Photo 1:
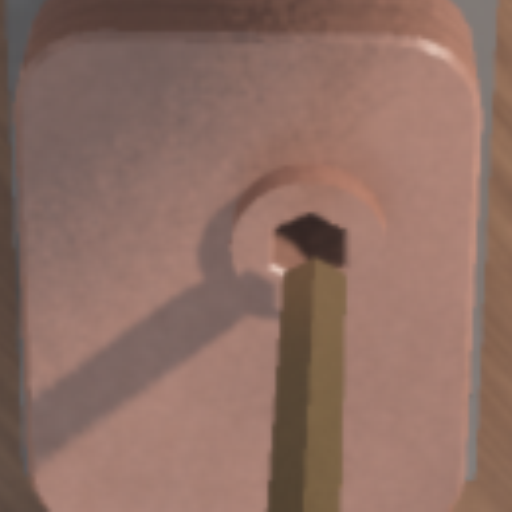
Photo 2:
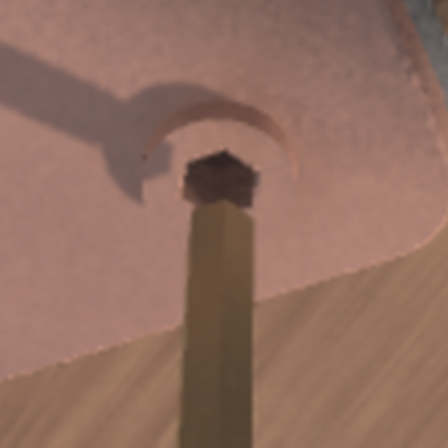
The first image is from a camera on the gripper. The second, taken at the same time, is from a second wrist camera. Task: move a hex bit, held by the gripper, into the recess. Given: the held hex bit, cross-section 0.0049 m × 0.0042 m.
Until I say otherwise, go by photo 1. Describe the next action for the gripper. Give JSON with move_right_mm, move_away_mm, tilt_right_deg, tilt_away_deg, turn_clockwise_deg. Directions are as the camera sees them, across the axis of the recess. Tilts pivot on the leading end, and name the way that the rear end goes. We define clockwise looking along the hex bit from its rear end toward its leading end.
{"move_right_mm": -0.4, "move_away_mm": 0.0, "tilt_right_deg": 2, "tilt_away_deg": 1, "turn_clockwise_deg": 0}
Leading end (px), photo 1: (314, 285)
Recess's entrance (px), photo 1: (309, 249)
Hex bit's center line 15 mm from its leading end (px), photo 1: (307, 443)
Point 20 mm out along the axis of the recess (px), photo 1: (309, 459)
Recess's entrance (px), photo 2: (219, 186)
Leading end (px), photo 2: (220, 227)
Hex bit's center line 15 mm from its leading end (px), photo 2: (215, 379)
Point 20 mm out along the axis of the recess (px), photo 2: (211, 394)
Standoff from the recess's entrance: 3.9 mm
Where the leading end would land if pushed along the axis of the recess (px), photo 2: (221, 190)
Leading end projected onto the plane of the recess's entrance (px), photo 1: (314, 249)
